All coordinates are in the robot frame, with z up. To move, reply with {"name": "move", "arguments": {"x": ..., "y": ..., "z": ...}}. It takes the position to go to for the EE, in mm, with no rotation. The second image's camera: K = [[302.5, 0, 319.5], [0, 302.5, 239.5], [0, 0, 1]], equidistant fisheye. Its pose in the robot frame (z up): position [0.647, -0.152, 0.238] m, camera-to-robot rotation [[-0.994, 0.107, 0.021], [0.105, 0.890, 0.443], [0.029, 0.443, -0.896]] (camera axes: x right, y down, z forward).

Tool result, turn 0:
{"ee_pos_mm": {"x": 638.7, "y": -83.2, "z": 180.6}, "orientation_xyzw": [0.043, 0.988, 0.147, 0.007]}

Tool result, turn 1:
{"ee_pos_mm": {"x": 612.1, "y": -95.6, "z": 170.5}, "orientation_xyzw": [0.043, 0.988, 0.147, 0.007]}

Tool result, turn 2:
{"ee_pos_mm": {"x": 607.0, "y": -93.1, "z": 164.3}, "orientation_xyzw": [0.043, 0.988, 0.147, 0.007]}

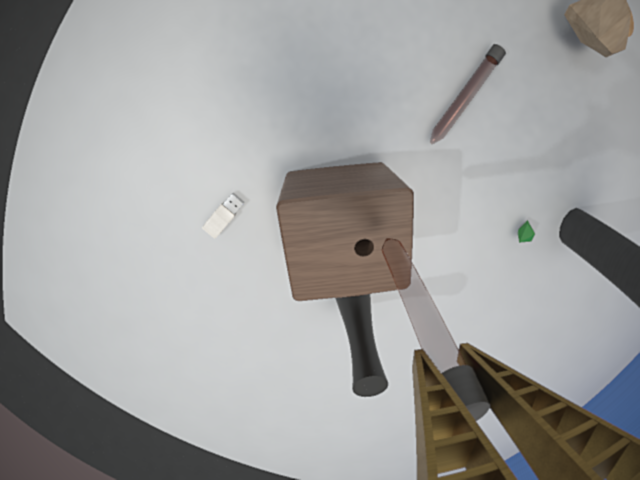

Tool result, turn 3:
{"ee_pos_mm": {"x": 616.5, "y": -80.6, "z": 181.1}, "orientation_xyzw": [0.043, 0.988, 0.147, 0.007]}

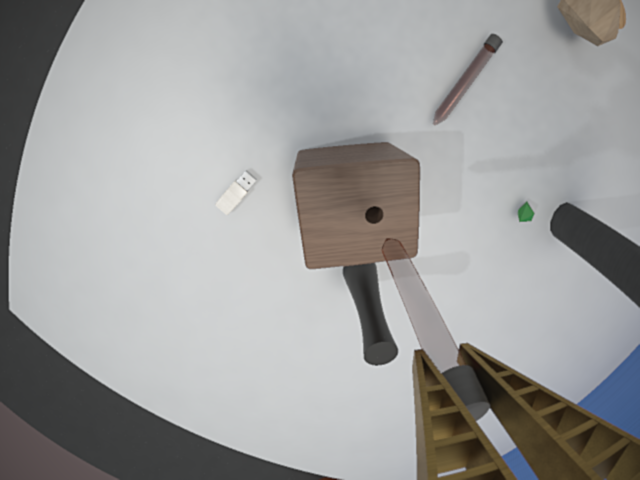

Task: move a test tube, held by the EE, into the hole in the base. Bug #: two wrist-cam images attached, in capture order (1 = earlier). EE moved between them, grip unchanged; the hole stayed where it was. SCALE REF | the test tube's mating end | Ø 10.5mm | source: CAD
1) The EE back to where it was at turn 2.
{"name": "move", "arguments": {"x": 607.0, "y": -93.1, "z": 164.3}}
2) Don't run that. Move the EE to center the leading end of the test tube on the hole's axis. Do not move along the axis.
{"name": "move", "arguments": {"x": 616.8, "y": -80.3, "z": 181.1}}
